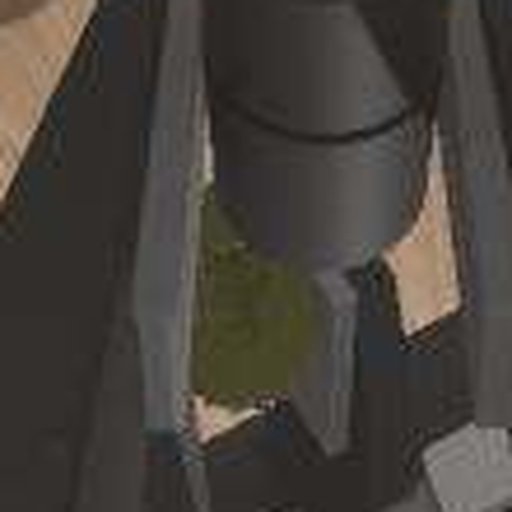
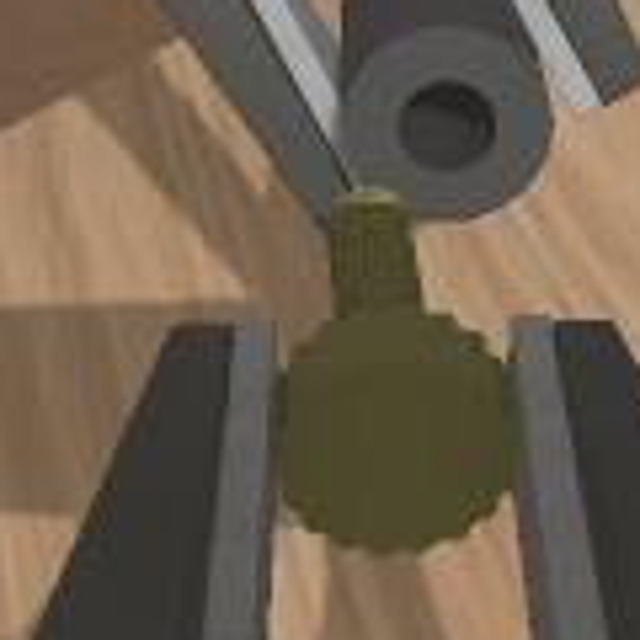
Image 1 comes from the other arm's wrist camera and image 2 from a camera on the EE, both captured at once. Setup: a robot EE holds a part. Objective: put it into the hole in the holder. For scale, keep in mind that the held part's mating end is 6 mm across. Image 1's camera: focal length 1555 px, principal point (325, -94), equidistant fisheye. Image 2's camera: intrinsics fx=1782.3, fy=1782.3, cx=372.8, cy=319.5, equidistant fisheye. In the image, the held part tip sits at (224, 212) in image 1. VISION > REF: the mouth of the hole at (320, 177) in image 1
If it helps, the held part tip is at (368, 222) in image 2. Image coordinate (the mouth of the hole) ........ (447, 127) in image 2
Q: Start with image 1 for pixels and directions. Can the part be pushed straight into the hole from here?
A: No. Tilt the part's tail end 5° to the near side, pivoting on its leading end. Move the part 7.0 mm right and 1.1 mm to the near side. Then slide it straight in.
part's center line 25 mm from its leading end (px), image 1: (239, 331)
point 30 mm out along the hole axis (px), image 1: (316, 356)
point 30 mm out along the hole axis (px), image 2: (471, 340)
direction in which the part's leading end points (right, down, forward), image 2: [-0.06, -0.56, 0.83]
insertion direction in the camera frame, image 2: [-0.01, -0.50, 0.87]
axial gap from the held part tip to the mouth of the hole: 6.5 mm
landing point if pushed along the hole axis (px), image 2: (368, 182)
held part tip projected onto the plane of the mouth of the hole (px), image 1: (221, 166)

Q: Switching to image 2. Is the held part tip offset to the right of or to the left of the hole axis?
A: left

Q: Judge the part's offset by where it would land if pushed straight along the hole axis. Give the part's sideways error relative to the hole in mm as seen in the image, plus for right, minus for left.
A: -5.9 mm

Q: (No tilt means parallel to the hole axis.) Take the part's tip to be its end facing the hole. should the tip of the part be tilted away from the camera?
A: yes
